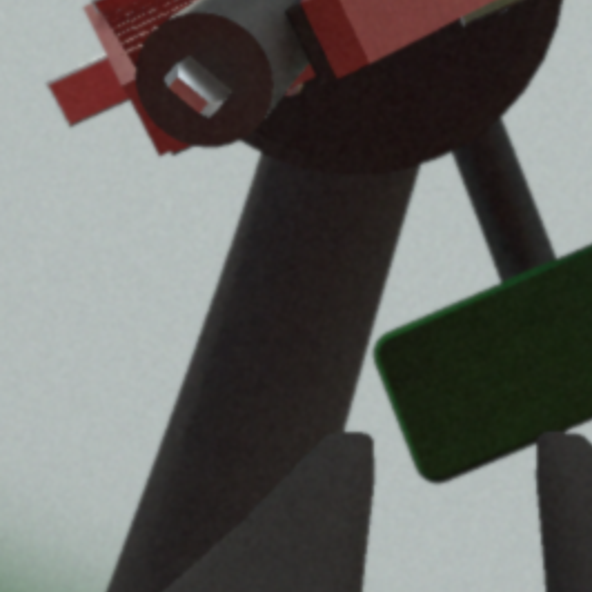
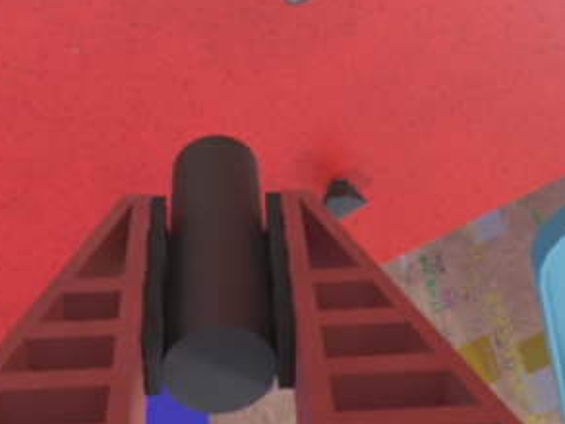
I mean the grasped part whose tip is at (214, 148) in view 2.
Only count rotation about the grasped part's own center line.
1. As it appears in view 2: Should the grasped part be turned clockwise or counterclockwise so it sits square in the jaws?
counterclockwise

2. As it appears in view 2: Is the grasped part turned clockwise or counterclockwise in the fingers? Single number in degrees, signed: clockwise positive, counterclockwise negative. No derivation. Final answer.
23.9

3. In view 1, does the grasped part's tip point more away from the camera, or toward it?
toward

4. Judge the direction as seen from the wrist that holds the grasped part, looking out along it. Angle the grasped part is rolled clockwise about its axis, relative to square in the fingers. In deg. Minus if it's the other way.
23.9

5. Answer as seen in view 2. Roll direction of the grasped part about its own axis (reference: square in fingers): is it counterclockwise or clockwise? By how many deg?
23.9° clockwise
